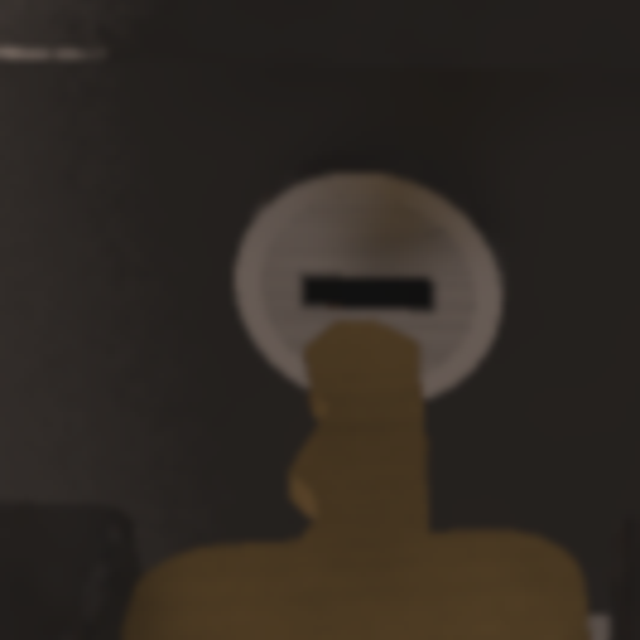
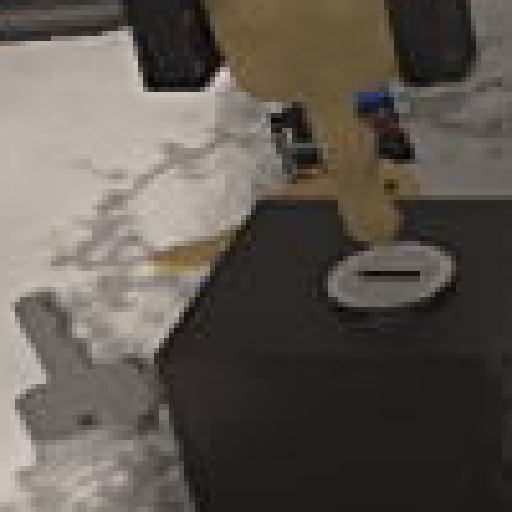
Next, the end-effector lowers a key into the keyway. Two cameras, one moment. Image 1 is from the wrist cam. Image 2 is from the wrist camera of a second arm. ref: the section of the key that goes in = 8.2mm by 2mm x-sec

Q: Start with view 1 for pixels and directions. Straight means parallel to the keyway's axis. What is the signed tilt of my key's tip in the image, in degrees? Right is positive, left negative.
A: -7°
